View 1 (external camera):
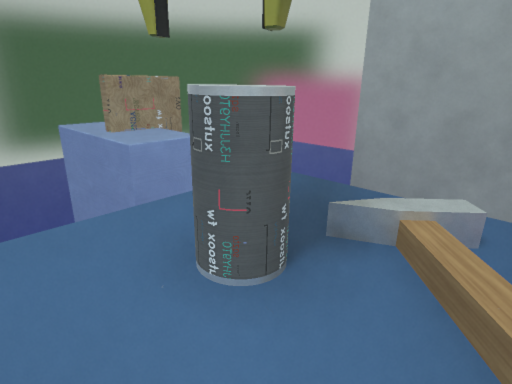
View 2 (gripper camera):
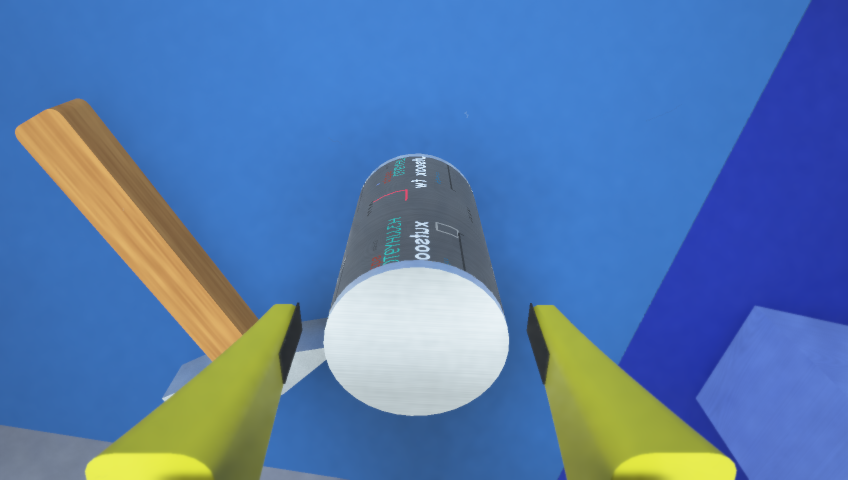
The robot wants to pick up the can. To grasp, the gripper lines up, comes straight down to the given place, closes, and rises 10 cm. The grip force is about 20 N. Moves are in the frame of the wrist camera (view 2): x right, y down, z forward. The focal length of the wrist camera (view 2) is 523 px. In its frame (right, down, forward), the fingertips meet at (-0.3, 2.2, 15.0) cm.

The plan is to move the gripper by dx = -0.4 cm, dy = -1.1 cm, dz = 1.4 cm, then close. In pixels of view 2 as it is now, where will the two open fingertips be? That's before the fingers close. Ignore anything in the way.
(297, 274) and (504, 275)

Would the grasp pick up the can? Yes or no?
No

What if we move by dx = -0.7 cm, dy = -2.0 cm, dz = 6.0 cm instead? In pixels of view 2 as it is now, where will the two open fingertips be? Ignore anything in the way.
(318, 244) and (480, 245)

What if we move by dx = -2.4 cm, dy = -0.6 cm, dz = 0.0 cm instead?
(215, 293) and (443, 294)
